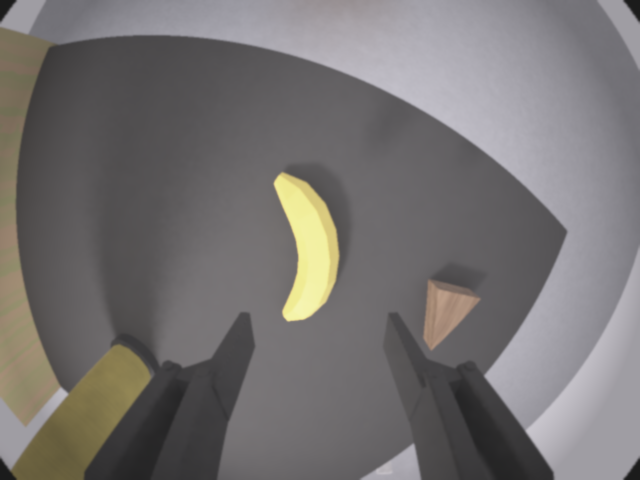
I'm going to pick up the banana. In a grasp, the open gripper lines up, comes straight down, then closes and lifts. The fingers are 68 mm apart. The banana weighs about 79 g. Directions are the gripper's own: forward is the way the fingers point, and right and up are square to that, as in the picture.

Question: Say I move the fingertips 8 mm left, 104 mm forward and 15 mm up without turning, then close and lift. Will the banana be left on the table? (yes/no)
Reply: no

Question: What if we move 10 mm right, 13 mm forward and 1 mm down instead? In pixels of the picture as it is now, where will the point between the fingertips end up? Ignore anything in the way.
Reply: (336, 319)

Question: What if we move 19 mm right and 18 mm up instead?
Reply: (359, 302)
